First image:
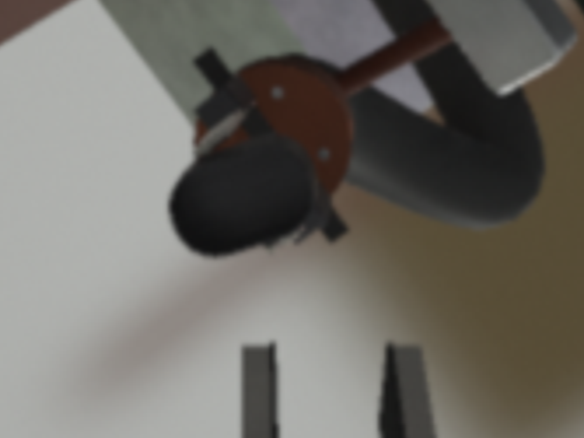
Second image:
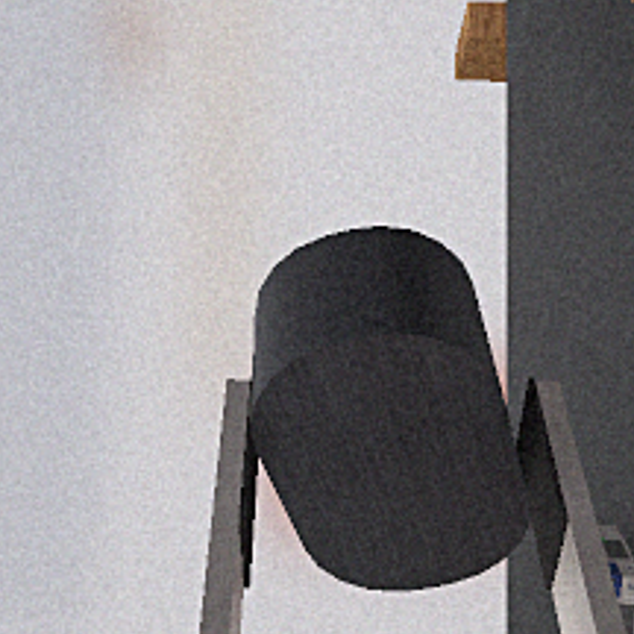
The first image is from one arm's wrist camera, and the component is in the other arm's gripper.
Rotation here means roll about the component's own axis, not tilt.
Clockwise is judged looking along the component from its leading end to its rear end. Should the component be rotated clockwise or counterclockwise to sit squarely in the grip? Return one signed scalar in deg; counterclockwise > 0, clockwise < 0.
17.4

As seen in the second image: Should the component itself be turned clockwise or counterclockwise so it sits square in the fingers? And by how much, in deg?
Clockwise, 17.4 degrees

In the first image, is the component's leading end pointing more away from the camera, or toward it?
Toward

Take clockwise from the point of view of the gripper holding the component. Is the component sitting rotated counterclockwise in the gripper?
Yes

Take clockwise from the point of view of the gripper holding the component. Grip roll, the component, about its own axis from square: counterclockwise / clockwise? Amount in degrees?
Counterclockwise, 17.4 degrees
